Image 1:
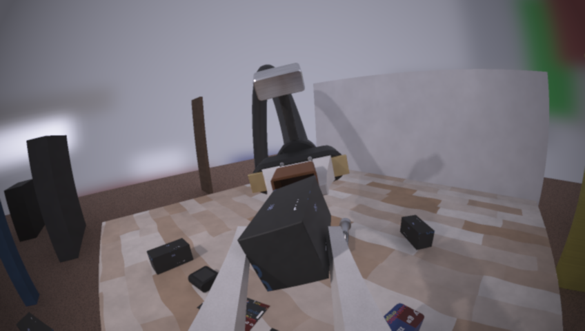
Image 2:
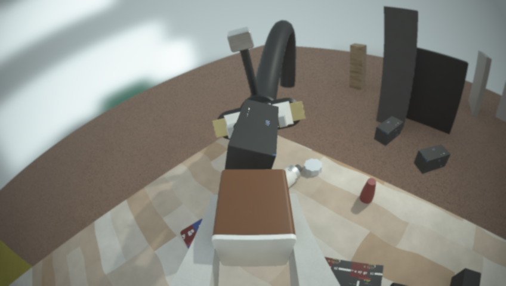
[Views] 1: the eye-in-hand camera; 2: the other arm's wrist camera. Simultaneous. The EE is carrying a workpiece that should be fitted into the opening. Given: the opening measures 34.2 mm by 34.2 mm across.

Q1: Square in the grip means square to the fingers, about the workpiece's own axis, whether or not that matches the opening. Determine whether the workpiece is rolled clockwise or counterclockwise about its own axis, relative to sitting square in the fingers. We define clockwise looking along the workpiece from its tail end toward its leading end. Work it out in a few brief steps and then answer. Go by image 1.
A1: Across its leading end, its midline runs from [283, 209] to [322, 195]
Square in the fingers, that would run from [281, 201] to [324, 203]
So it's rolled about 24° counterclockwise
Final answer: counterclockwise

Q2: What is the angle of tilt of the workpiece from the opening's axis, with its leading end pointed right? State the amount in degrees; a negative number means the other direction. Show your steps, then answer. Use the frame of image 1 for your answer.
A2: Leading end at [302, 202]
50 mm back along its center line: [291, 235]
If it were straight, that would be at [303, 233]
The difference has a component of 11.4 px left
At about 1.79 px/mm, that's 11.4 / 1.79 = 6.4 mm
Its tail end leans asin(6.4 / 50) = 7° that way, so its leading end points right
Final answer: 7

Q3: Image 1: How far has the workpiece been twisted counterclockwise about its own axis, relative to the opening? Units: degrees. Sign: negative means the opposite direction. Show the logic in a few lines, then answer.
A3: Across its leading end, its midline runs from [283, 209] to [322, 195]
Matched to the opening, that would run from [281, 205] to [323, 199]
So it's rolled about 11° counterclockwise
Final answer: 11

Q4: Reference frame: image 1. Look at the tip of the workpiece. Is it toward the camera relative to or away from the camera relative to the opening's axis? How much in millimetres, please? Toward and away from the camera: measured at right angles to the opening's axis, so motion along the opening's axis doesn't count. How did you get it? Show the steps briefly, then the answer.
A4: Image 1: leading end at [302, 202], opening at [297, 196]
Image 2: leading end at [247, 168], opening at [253, 190]
Let g be the gap along the axis, d the offset away from image 1's camera, and s the offset to the right in image 1
s ≈ 3.8 mm
In image 1 it looks 4.5 mm out along the axis: 0.32 g + 0.95 d - 0.03 s = 4.5
In image 2 it looks 15.9 mm out along the axis: 0.77 g - 0.63 d - 0.13 s = 15.9
Solving: g = 19.8 mm, d = -1.8 mm
Final answer: toward, 1.8 mm
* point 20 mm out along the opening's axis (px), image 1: [297, 205]
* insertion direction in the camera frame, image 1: [0.03, -0.19, 0.98]
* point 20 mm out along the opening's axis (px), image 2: [253, 169]
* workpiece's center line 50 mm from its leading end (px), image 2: [255, 130]
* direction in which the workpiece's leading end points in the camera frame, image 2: [-0.13, 0.60, -0.79]
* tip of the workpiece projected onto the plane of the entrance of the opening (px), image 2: [247, 189]
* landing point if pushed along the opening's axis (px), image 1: [302, 194]
